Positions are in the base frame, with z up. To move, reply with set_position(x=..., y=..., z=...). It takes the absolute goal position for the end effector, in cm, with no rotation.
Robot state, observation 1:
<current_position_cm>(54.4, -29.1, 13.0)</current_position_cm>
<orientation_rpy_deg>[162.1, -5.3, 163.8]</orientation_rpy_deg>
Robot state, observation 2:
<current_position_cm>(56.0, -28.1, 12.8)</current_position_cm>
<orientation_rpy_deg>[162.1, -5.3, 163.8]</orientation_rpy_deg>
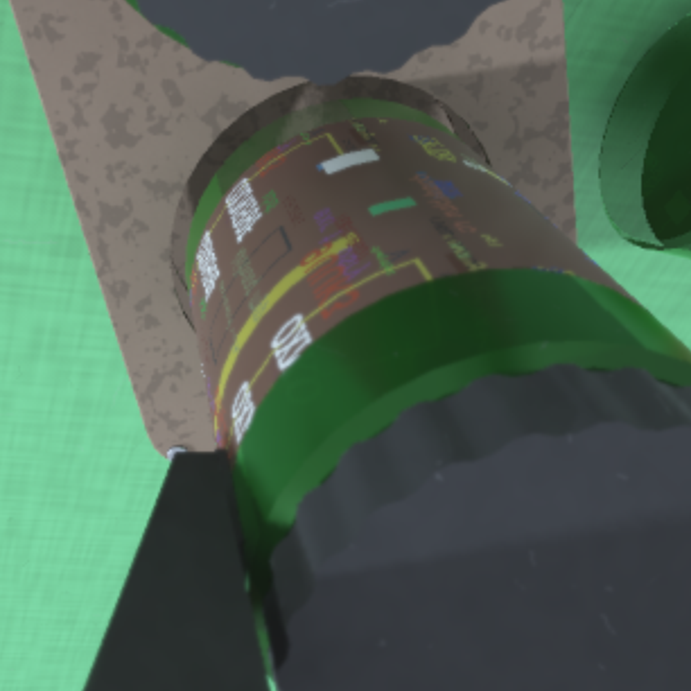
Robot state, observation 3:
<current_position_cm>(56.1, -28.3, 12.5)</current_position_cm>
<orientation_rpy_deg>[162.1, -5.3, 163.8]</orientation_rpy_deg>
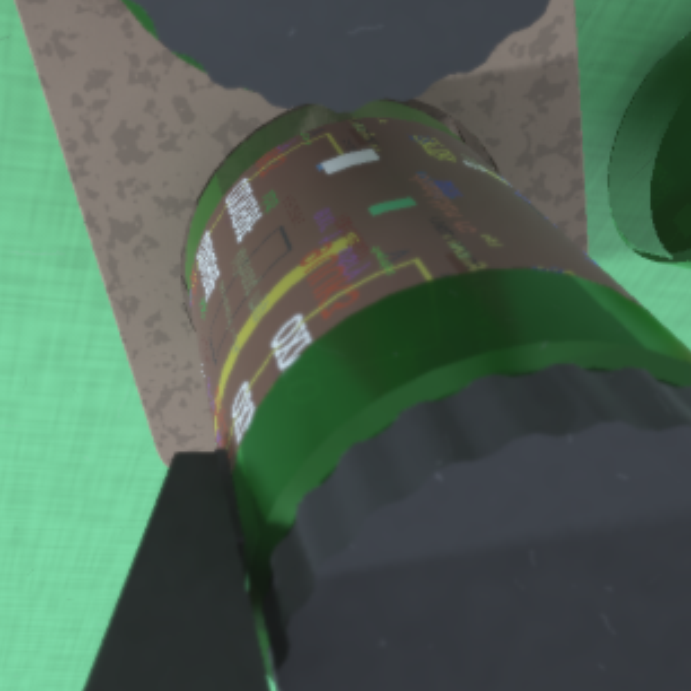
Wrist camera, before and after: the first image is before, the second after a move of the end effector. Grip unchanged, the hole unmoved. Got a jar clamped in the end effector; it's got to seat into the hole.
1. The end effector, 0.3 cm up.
set_position(x=56.1, y=-28.3, z=12.8)

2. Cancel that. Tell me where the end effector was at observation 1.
(54.4, -29.1, 13.0)

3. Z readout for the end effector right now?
12.5

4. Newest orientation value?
[162.1, -5.3, 163.8]
